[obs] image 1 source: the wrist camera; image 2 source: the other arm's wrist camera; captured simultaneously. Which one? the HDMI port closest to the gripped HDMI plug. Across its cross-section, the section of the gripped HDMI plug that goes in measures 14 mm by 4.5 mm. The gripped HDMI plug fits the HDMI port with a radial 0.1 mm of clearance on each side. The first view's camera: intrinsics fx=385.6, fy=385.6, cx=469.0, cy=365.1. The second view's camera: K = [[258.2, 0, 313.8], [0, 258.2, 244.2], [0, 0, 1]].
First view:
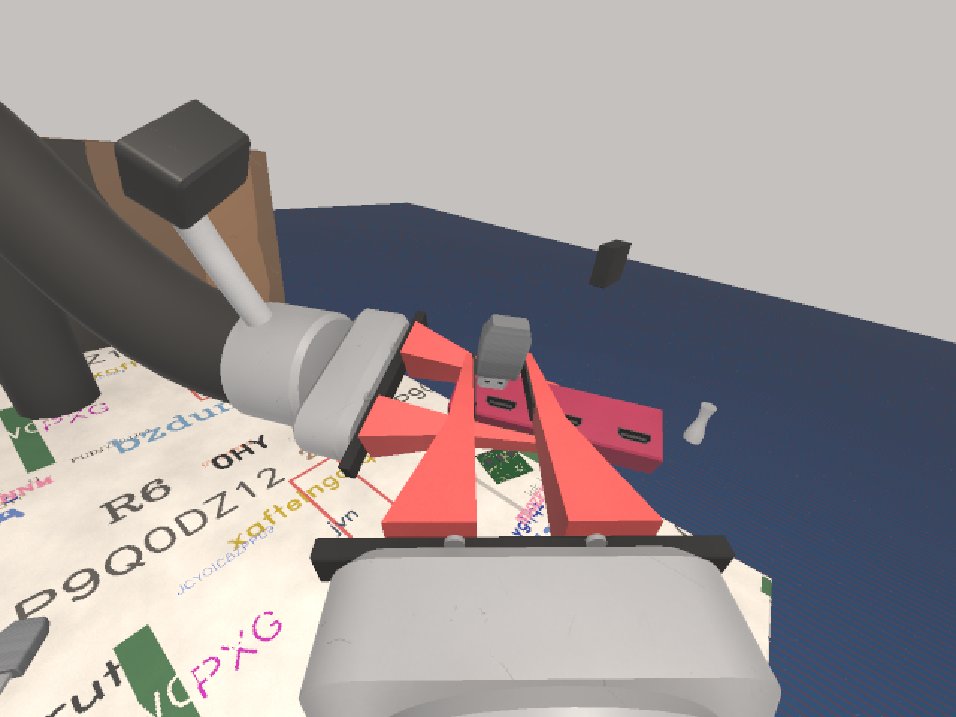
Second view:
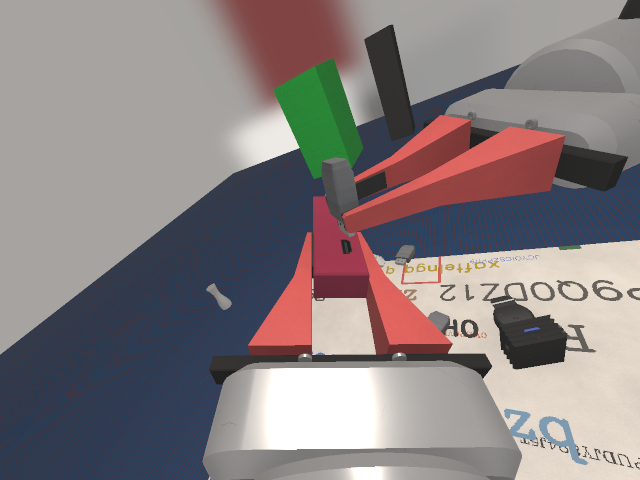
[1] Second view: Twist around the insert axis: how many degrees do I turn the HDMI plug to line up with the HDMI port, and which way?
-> 16°, clockwise

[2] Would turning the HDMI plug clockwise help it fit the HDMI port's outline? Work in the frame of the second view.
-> Yes.

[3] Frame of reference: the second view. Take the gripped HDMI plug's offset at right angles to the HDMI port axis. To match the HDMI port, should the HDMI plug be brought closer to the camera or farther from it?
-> Farther

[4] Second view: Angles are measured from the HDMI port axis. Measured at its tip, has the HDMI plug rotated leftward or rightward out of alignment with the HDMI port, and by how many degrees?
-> Rightward, 14°

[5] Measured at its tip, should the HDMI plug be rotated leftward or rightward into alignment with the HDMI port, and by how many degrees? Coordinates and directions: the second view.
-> Leftward, 14°

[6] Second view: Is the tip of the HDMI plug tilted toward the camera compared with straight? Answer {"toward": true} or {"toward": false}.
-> {"toward": true}
